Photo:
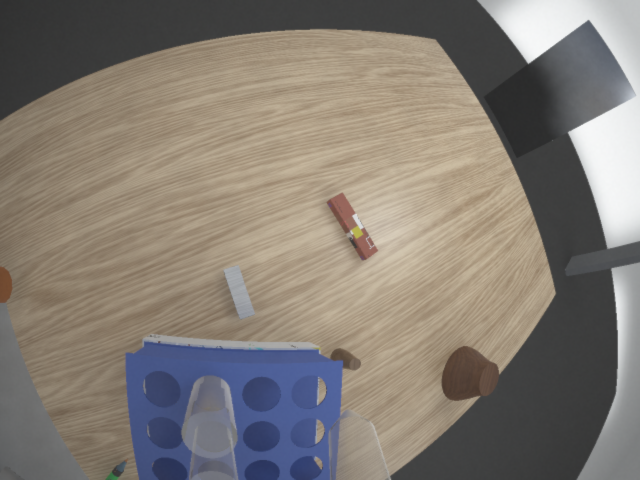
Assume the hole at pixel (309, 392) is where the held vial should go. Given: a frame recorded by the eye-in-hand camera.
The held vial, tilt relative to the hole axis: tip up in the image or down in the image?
Up

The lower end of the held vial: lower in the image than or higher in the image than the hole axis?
Lower

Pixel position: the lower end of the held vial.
(348, 413)

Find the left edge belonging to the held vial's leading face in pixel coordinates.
(343, 413)

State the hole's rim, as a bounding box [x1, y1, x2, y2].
[291, 375, 326, 409]

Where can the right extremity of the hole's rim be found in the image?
(326, 390)

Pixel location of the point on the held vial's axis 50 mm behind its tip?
(356, 460)

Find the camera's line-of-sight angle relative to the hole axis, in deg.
26°

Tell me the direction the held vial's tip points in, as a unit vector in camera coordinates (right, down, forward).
[0.04, 0.05, 1.00]

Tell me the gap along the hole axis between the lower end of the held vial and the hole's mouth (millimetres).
36.2 mm

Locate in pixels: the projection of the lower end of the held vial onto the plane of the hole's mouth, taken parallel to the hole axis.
(328, 397)

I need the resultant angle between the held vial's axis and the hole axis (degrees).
22°
